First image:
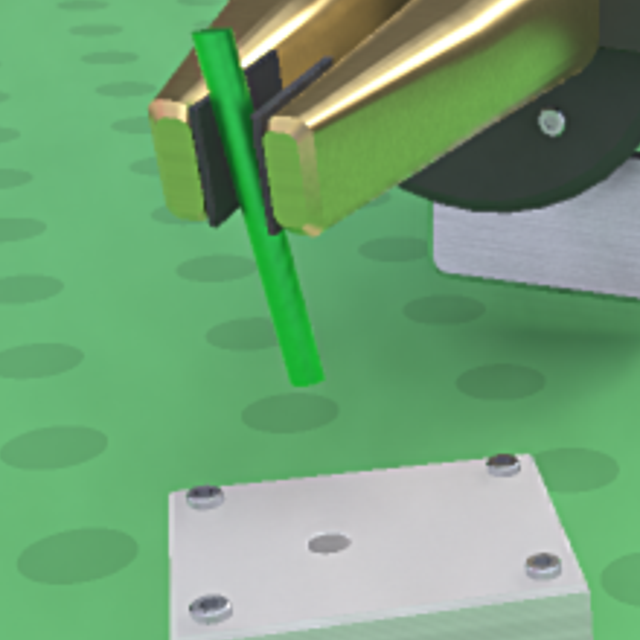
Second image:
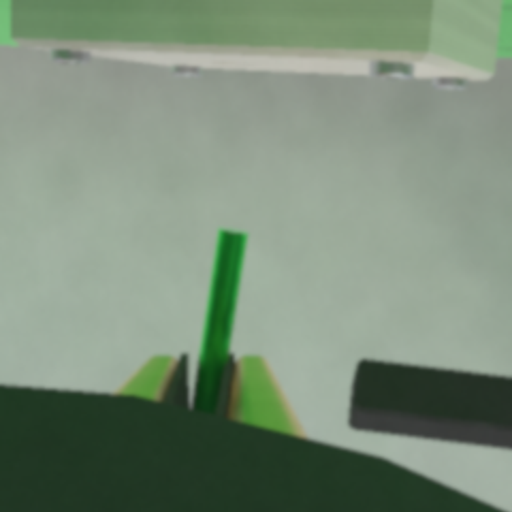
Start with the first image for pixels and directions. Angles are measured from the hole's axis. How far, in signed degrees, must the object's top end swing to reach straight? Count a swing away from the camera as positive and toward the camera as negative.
-5°

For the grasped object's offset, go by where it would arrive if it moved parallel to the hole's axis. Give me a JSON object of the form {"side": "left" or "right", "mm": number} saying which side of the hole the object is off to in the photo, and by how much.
{"side": "right", "mm": 1}

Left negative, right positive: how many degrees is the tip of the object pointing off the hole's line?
4°

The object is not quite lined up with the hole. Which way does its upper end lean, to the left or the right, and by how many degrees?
To the left, 4°
